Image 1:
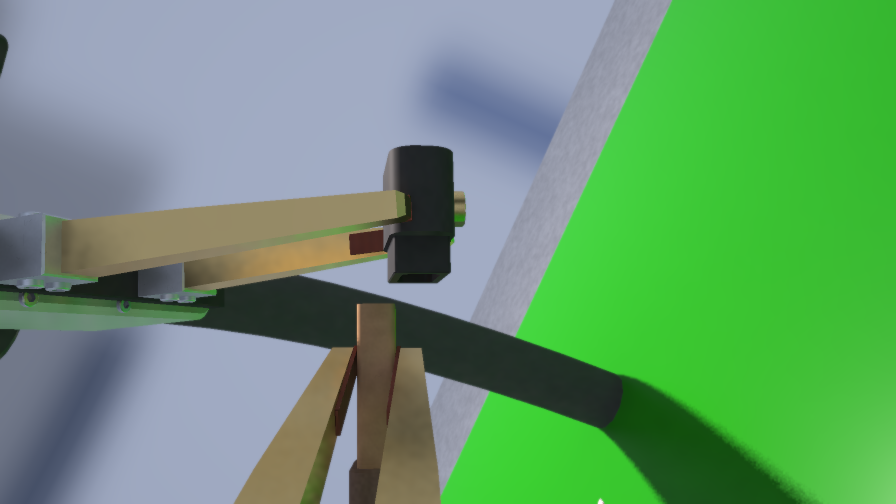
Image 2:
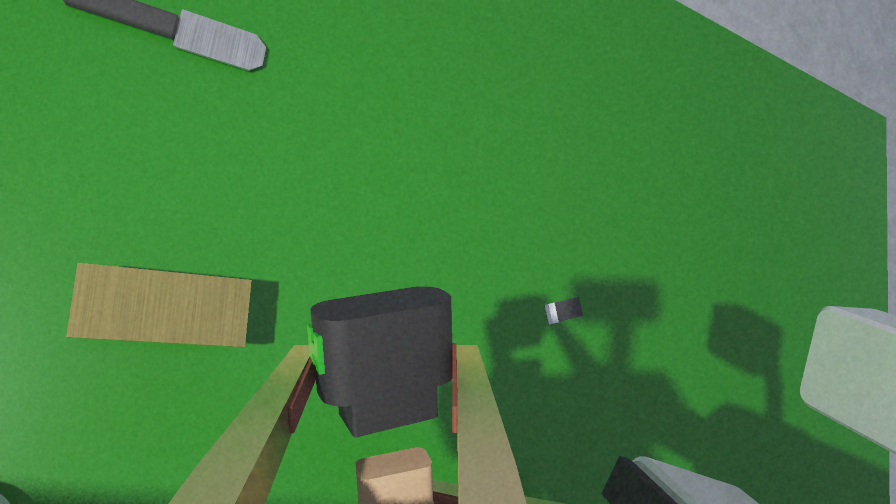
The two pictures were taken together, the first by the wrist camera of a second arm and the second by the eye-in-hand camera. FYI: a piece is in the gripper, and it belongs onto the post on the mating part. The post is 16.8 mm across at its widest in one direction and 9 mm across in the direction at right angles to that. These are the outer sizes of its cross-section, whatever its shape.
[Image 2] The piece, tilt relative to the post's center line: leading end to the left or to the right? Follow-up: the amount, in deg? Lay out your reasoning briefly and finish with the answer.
Leading end at (388, 415)
20 mm back along its center line: (384, 338)
If it were straight, that would be at (384, 338)
The difference has a component of 0.0 px to the left
At about 4.27 px/mm, that's 0.0 / 4.27 = 0.0 mm
Its tail end leans asin(0.0 / 20) = 0° that way
Final answer: 0 degrees
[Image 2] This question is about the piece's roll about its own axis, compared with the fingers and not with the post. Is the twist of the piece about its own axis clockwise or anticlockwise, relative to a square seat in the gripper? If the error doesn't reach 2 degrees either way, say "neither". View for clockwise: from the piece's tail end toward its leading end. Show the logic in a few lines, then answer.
Across its leading end, its midline runs from (345, 425) to (428, 406)
Square in the fingers, that would run from (344, 416) to (431, 414)
So it's rolled about 25° anticlockwise
Final answer: anticlockwise
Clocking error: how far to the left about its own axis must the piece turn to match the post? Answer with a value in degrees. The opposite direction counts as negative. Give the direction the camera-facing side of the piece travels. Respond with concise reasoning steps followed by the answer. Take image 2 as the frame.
Across its leading end, its midline runs from (345, 425) to (428, 406)
Matched to the post, that would run from (344, 423) to (429, 407)
So it's rolled about 6° to the right
Final answer: 6
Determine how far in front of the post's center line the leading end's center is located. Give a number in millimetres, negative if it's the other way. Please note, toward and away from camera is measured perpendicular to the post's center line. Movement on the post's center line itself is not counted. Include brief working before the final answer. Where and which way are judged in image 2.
Image 2: leading end at (388, 415), post at (393, 462)
Image 1: leading end at (417, 278), post at (377, 306)
Let g be the gap along the axis, d the offset away from image 2's camera, and s the offset to the right in image 2
s ≈ -0.8 mm
In image 2 it looks 11.0 mm out along the axis: 0.85 g + 0.53 d = 11.0
In image 1 it looks 10.1 mm across the axis (right is positive): 0.97 d - 0.26 s = 10.1
Solving: g = 6.6 mm, d = 10.2 mm
Final answer: -10.2
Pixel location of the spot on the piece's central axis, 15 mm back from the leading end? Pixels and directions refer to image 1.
(416, 219)
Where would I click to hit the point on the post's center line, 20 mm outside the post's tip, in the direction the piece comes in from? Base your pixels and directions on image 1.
(376, 227)
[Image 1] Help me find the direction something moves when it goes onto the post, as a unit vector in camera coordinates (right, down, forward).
[0.02, 0.99, -0.16]
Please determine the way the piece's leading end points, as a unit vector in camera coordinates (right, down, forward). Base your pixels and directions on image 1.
[0.02, 0.99, -0.16]
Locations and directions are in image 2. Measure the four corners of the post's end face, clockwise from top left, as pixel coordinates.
(353, 460), (423, 446), (434, 465), (361, 481)
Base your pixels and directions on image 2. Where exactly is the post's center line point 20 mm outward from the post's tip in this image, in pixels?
(389, 383)
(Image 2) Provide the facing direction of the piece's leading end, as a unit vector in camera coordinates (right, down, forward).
[0.02, 0.97, 0.25]
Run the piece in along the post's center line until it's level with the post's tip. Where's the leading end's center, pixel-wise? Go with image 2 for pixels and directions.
(389, 440)
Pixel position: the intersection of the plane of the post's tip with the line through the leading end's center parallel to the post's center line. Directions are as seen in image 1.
(418, 305)
